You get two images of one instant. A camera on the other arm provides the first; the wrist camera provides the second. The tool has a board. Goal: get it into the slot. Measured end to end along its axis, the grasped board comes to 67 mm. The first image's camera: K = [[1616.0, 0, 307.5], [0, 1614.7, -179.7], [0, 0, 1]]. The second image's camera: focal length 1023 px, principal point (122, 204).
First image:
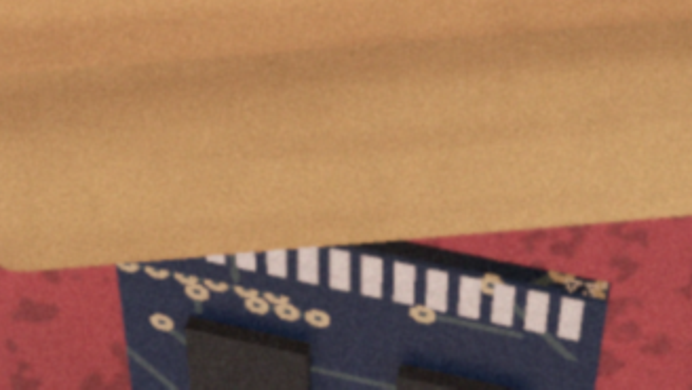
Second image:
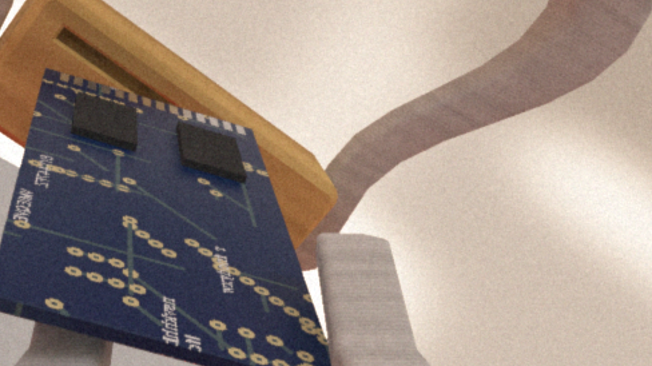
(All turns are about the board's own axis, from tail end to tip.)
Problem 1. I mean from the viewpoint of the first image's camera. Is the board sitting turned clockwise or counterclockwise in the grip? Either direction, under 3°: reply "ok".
counterclockwise
